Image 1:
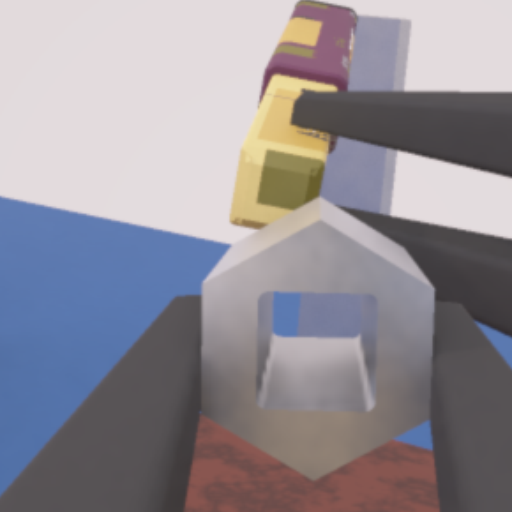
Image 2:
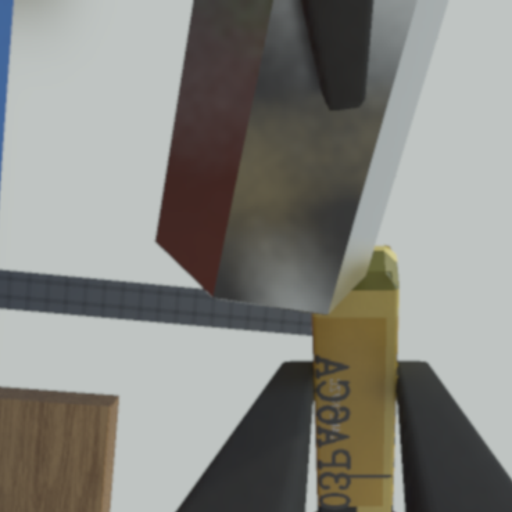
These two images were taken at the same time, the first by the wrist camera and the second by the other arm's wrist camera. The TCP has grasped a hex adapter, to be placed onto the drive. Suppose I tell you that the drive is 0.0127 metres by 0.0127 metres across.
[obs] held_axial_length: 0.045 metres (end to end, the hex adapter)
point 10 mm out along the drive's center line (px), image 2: [355, 193]
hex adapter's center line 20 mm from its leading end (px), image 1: [317, 315]
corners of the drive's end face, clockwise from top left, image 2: [320, 243], [389, 243], [392, 274], [318, 274]
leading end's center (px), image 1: [317, 294]

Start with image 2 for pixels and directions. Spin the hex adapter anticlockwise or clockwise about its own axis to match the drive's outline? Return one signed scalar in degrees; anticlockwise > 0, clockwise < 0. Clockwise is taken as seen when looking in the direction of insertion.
-10

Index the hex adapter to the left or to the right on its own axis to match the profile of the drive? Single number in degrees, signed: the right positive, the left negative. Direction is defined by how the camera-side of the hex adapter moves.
-10
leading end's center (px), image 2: [263, 260]
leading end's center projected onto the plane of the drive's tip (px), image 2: [264, 285]
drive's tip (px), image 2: [355, 258]

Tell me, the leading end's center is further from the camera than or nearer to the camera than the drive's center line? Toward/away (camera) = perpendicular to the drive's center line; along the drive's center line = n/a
nearer

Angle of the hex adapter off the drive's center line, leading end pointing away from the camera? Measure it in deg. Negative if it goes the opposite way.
1

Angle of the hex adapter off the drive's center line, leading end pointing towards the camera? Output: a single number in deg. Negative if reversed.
-1
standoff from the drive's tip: 3.8 mm
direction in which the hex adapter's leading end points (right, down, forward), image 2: [-0.26, 0.83, 0.50]

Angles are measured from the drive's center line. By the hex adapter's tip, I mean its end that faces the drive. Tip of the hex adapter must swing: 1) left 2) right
2

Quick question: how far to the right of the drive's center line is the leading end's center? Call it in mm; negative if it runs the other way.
-12.9

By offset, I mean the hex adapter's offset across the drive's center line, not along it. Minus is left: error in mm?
-12.9 mm
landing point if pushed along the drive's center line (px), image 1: [318, 284]
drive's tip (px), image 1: [275, 196]
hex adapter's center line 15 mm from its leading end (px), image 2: [287, 157]
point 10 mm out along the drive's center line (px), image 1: [269, 218]

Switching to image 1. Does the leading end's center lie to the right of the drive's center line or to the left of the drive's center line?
right

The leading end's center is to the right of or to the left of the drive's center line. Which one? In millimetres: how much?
8.9 mm right

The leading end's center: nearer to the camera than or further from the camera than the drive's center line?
further

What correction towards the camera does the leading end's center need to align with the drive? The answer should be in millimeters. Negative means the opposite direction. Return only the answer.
12.4
